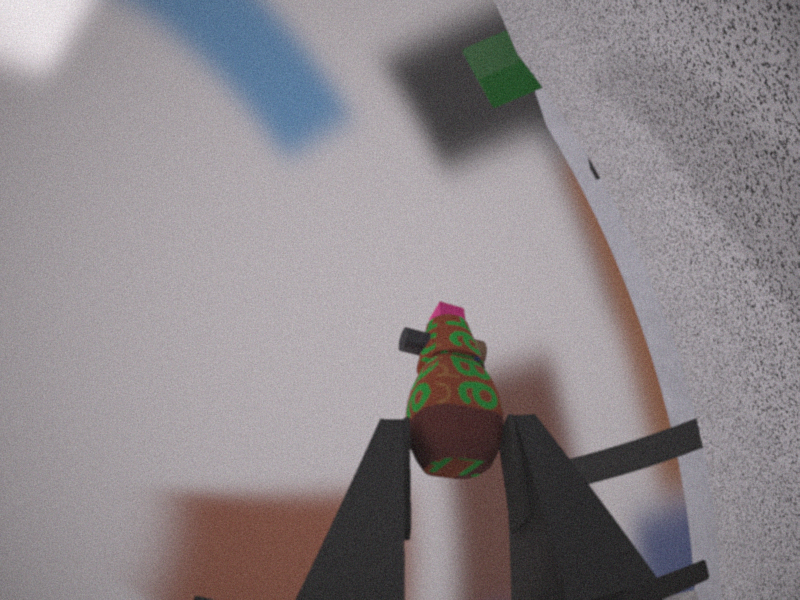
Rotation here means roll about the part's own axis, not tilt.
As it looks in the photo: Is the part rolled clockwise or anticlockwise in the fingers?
clockwise
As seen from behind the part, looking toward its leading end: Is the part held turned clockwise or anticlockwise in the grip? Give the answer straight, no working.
clockwise
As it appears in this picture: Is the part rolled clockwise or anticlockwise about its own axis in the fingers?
clockwise
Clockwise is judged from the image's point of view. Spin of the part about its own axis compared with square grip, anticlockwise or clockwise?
clockwise
